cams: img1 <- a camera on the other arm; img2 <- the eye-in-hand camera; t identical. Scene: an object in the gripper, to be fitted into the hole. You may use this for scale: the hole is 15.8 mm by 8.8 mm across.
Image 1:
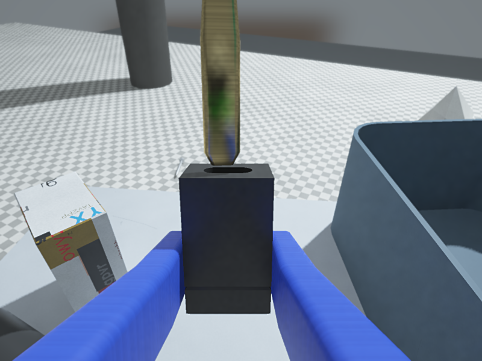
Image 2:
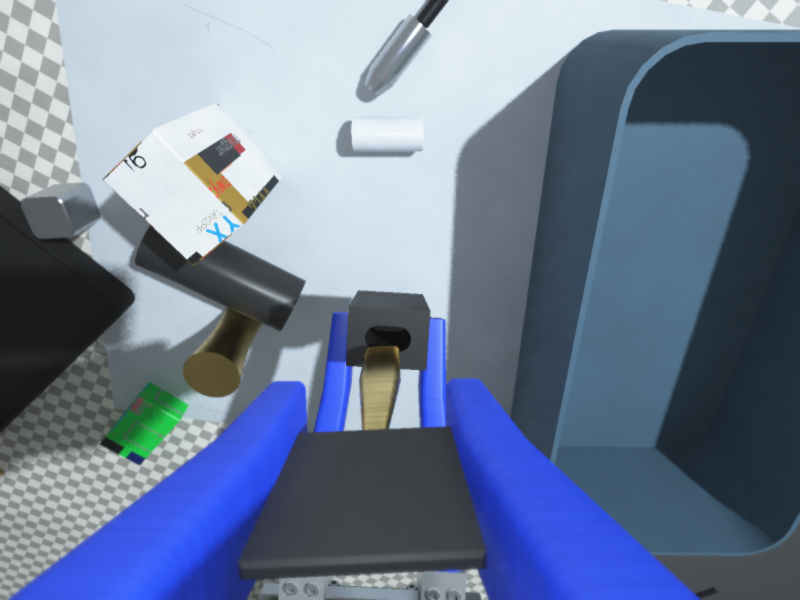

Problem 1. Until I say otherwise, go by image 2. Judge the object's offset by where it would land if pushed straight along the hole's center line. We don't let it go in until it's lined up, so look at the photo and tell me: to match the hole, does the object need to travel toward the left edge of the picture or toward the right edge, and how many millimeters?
Toward the right edge, 1.8 mm

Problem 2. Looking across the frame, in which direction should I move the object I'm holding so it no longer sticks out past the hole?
To the right.

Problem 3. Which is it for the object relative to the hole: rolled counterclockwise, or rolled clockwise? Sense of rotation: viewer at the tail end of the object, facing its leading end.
counterclockwise

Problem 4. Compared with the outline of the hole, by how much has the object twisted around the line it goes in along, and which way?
Anticlockwise, 6.0°.

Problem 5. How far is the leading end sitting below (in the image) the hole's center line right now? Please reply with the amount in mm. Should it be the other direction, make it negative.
3.2
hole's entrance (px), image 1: [228, 170]
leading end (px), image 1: [222, 164]
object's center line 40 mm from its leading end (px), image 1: [219, 23]
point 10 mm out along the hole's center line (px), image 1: [227, 139]
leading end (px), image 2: [382, 349]
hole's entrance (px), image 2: [387, 338]
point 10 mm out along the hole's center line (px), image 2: [387, 345]
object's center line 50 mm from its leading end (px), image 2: [378, 398]
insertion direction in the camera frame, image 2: [-0.01, -0.14, 0.99]
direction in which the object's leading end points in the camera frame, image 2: [-0.01, -0.14, 0.99]
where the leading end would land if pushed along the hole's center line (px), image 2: [382, 348]
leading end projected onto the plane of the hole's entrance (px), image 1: [222, 172]

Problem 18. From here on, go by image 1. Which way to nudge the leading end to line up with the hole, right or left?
right

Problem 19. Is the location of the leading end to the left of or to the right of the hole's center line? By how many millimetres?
left, 1.8 mm
